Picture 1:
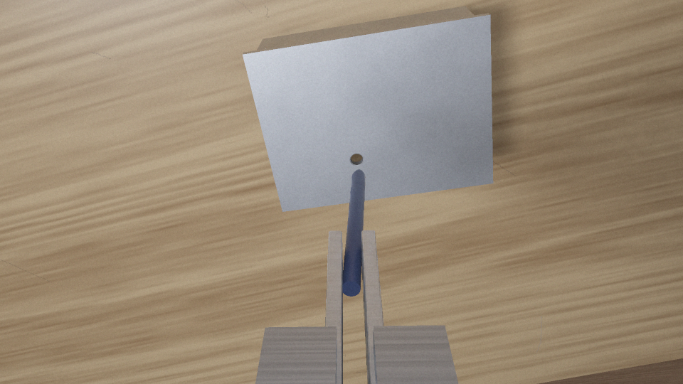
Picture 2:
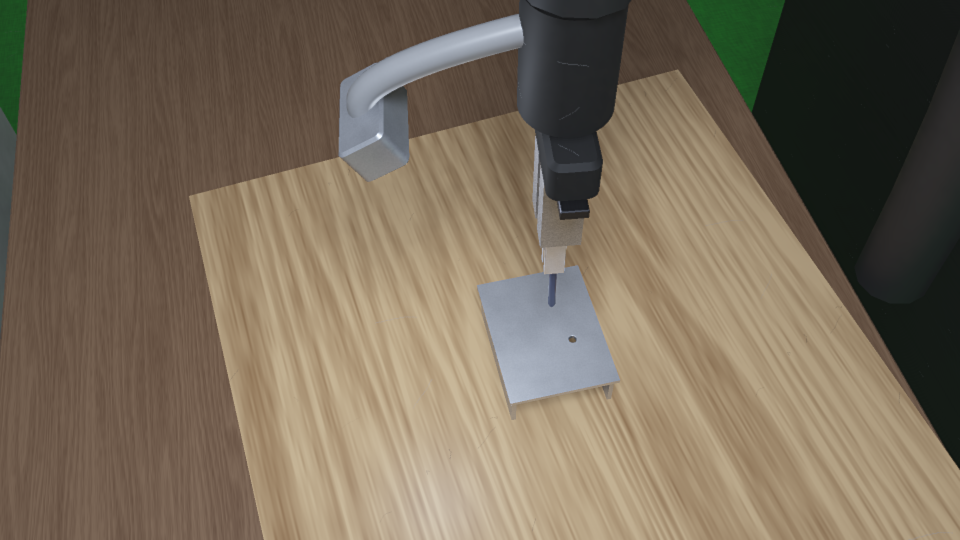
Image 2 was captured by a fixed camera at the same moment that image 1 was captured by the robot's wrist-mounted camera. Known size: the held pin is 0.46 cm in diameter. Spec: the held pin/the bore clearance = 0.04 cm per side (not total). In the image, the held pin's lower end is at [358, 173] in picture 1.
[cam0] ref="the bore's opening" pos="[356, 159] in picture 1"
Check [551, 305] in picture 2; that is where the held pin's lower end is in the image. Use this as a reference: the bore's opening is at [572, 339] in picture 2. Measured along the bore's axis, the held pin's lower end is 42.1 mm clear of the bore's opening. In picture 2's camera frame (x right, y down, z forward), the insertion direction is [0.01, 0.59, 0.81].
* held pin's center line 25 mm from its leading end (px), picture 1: [356, 210]
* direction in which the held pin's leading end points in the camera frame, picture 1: [0.06, -0.48, 0.88]
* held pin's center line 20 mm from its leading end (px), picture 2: [552, 288]
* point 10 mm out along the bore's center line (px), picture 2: [573, 330]
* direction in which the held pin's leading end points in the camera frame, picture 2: [0.04, 0.54, 0.84]
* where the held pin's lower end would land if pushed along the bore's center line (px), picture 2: [548, 341]
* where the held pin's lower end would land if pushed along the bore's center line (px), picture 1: [356, 125]

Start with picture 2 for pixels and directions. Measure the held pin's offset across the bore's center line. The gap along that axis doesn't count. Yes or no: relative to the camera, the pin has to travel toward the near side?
No

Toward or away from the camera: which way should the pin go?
Away from the camera

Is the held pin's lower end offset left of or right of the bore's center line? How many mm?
15.5 mm left

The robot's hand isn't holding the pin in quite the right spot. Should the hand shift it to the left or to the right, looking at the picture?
It should shift it to the right.

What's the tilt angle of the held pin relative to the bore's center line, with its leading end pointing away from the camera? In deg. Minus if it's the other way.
4

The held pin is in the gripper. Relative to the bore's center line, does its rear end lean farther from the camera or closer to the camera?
closer

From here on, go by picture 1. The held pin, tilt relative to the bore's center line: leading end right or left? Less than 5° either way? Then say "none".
none

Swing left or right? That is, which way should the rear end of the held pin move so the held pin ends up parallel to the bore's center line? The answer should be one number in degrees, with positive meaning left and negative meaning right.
-3
